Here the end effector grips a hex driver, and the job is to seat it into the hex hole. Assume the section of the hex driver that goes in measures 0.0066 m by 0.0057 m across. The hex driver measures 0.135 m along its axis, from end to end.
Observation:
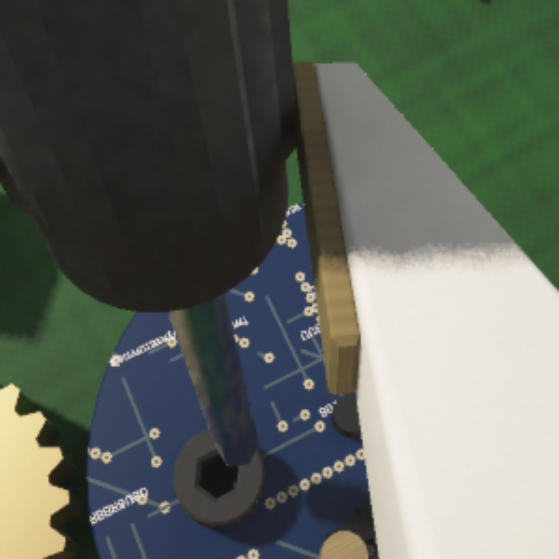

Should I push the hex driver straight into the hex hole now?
No. Swing the hex driver's upper end 5° right and 9° down in the image, pivoting on its bottom. Roll it 22° counterclockwise, as seen from its upper end. Shift the hex driver 3.0 mm left and 2.9 mm down in the image. Then guide it straight in.
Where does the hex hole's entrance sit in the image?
(218, 474)
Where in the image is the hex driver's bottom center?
(238, 446)
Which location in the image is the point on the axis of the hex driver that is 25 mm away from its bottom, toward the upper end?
(221, 388)
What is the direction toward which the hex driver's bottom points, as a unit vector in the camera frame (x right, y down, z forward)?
[0.02, 0.62, 0.79]
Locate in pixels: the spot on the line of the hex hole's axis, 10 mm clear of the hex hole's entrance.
(217, 466)
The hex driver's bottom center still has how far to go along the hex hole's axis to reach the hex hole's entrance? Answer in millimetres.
Unclear from nearly end-on: roughly 6 to 24 mm. A look from the side would help.
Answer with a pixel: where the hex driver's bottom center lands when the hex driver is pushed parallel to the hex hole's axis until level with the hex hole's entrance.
(238, 455)
